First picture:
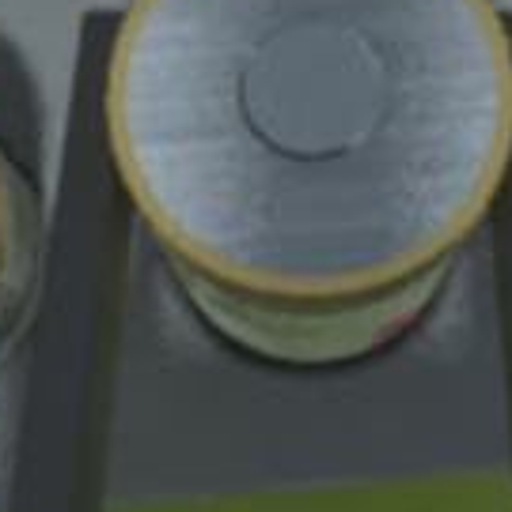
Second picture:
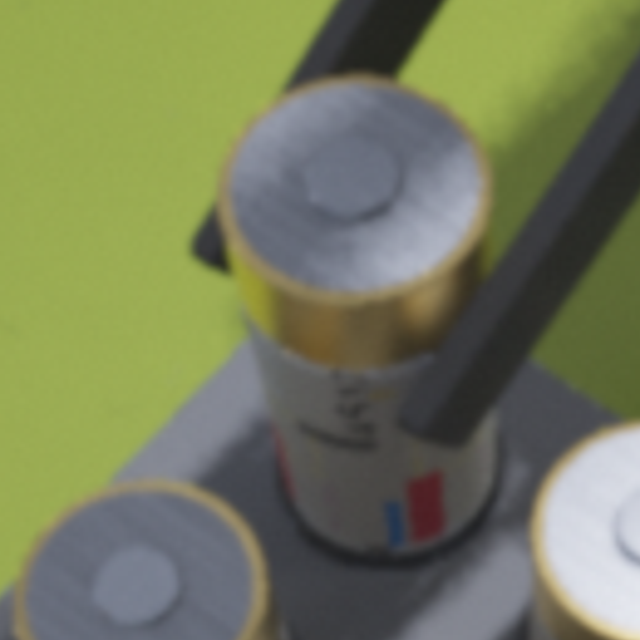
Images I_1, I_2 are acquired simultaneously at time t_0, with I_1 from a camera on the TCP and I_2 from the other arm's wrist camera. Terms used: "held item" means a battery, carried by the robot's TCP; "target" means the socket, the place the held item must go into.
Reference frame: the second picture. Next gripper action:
It's lined up and straight, so push it straight in.
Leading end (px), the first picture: [310, 216]
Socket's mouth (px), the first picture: [310, 221]
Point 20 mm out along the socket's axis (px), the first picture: [311, 183]
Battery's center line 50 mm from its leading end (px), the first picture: [310, 92]
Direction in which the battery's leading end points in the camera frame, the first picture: [0.00, 0.28, 0.96]
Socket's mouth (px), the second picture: [391, 470]
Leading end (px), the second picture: [389, 460]
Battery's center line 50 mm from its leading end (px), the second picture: [354, 185]
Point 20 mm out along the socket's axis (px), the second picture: [379, 380]
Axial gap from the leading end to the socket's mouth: 2.5 mm
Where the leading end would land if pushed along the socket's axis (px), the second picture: [391, 470]
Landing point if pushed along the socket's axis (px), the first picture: [310, 221]
